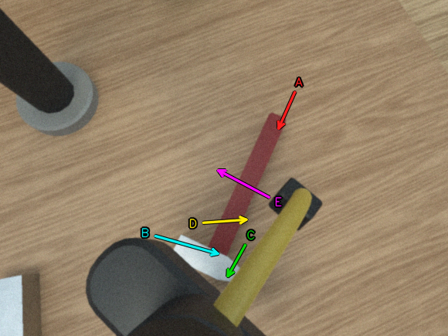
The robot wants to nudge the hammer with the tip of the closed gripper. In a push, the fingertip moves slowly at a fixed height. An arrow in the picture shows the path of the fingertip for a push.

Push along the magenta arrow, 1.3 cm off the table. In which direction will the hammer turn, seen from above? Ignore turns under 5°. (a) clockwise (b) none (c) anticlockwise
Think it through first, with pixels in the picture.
The push goes from [269, 197] to [218, 170].
In the picture, it goes mostly left.
The center of mass is at [214, 252].
The push's line passes above the center of mass.
Pushing left, above the center of mass, turns it counterclockwise.
Answer: c
